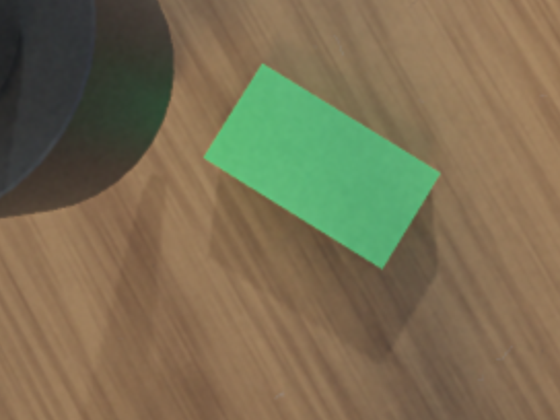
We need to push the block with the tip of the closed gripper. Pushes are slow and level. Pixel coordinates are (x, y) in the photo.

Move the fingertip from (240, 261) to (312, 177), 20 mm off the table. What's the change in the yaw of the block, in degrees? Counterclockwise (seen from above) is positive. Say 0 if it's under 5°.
0
